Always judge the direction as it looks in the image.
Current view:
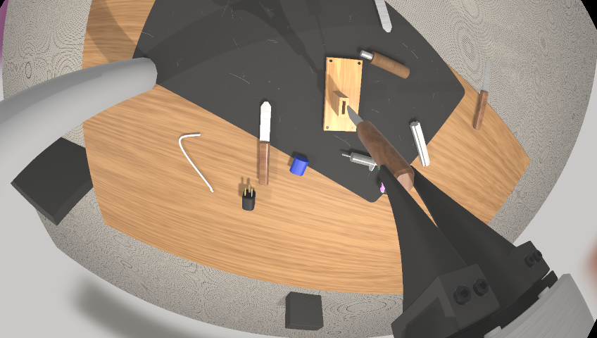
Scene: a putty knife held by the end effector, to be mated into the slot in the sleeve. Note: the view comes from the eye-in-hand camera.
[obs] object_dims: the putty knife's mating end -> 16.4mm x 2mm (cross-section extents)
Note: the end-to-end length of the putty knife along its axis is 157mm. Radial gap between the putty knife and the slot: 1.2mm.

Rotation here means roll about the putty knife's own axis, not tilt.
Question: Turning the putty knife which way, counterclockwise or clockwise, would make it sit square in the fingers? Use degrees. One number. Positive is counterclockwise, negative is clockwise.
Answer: -17

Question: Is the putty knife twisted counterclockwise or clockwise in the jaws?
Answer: Counterclockwise
